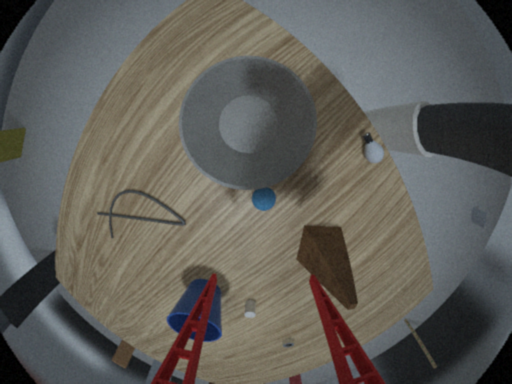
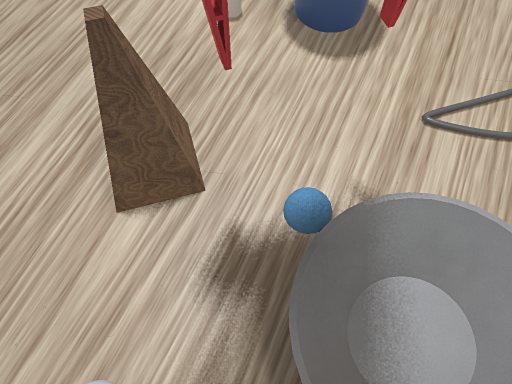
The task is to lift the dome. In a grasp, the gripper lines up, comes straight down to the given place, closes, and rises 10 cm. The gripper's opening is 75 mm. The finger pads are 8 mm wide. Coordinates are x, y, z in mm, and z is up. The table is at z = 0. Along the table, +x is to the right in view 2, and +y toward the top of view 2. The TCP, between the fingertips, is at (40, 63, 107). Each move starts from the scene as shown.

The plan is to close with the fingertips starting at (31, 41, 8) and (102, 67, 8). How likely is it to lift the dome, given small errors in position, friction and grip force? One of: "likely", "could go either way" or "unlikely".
unlikely

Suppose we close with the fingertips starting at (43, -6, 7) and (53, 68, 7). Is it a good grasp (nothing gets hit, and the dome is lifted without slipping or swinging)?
No.

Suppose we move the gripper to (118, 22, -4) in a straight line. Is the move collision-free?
No.
